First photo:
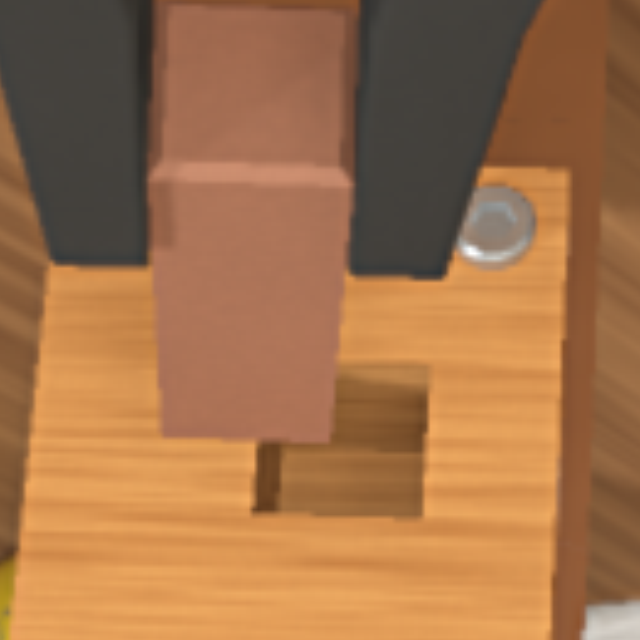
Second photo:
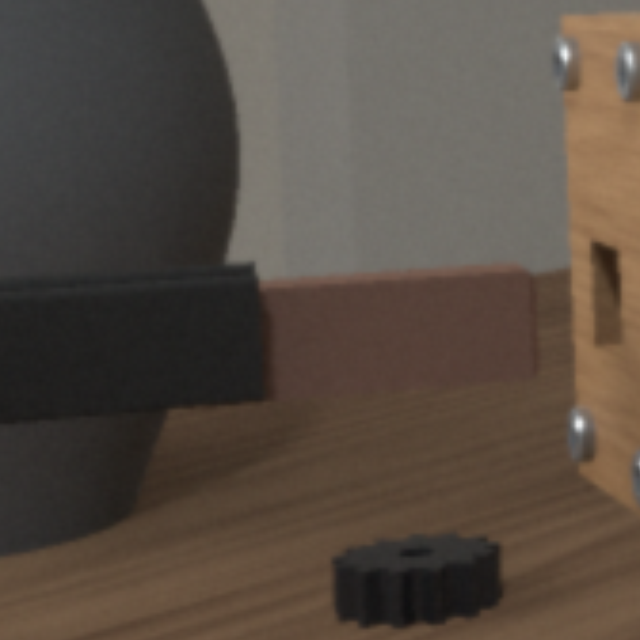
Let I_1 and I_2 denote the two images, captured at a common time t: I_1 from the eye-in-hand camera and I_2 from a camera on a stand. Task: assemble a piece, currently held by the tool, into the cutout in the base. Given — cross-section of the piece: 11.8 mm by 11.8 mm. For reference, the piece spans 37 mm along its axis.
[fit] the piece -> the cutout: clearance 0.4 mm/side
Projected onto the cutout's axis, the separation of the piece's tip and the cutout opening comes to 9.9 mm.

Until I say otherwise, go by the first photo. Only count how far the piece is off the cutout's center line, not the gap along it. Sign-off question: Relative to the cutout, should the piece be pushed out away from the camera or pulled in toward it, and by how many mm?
In toward the camera, 2.0 mm

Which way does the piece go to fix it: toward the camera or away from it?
Toward the camera, 2.0 mm.

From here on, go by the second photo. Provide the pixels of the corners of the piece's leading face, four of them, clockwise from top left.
(524, 269), (535, 276), (539, 370), (528, 360)

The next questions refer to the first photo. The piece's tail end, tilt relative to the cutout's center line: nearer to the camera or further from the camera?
nearer

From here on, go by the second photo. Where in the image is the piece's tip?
(531, 319)

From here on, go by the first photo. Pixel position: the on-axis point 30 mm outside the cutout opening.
(310, 237)

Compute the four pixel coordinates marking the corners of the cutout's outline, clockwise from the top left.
(263, 359), (431, 363), (422, 518), (251, 513)

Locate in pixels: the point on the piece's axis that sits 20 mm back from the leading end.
(251, 229)

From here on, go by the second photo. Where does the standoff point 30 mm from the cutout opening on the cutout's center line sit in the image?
(334, 323)

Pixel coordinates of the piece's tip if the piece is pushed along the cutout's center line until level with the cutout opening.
(620, 311)

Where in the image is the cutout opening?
(606, 299)

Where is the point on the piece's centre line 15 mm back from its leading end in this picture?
(390, 330)

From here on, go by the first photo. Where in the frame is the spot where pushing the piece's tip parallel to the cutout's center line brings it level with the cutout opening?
(261, 428)

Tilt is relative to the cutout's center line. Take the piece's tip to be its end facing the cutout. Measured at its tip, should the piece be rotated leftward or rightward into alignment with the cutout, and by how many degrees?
Rightward, 6.0°

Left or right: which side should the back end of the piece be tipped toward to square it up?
Left

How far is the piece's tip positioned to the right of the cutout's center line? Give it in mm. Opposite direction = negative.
-5.7

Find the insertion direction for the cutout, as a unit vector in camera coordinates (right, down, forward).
[0.08, 0.30, 0.95]

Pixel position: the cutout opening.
(342, 438)

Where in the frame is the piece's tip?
(248, 368)
